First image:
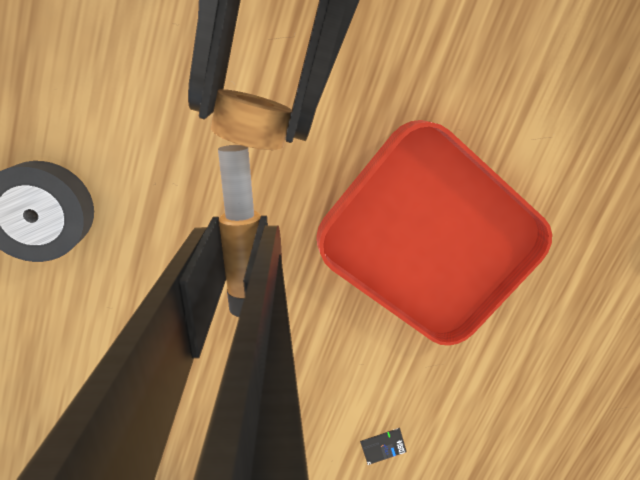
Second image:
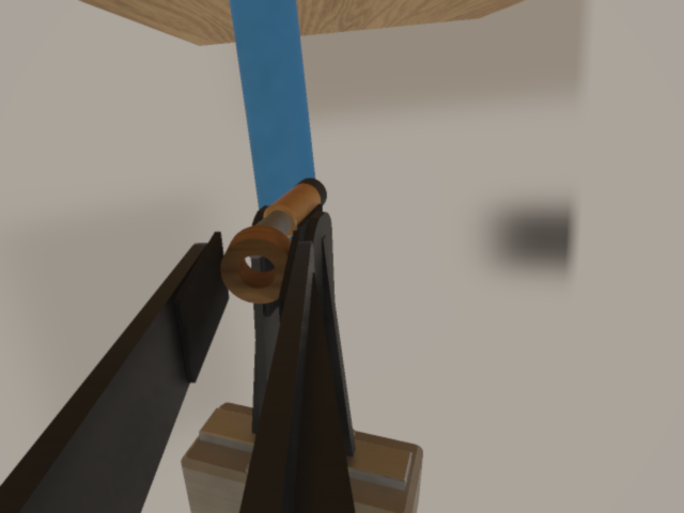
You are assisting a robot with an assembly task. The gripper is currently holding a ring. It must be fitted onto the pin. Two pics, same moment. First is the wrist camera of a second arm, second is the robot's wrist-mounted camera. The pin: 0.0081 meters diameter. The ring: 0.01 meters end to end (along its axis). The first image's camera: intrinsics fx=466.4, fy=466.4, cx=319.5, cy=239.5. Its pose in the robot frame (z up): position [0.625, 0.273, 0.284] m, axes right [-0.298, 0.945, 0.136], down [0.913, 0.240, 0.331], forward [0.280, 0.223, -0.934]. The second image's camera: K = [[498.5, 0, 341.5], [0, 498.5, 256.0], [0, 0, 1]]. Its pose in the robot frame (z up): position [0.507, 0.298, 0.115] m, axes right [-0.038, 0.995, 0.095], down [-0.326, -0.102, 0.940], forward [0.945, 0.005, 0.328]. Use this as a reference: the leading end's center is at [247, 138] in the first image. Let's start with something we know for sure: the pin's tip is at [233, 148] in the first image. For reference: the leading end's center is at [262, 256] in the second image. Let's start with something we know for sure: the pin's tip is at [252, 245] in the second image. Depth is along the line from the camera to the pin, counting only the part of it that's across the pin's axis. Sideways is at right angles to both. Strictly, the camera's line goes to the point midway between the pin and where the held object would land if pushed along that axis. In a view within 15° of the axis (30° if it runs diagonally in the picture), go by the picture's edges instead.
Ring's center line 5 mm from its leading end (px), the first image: [251, 119]
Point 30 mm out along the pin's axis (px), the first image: [220, 24]
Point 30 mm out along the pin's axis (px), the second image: [196, 295]
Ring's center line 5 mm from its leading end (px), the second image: [259, 264]
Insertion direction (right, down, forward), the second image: [0.29, -0.41, 0.87]
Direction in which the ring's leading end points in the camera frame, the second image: [-0.01, -0.42, 0.91]
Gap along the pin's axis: 3 mm
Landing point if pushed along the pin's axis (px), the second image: [266, 252]
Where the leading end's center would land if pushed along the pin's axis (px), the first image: [248, 148]
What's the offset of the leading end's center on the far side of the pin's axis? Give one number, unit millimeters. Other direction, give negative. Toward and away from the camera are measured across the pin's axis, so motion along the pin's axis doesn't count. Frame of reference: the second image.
-2
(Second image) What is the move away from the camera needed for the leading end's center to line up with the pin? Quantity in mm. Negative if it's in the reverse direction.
2
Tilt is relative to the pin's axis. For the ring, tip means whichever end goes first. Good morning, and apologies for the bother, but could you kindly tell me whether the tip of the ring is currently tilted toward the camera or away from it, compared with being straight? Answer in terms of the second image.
Away
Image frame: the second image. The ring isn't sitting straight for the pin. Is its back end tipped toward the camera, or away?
Toward
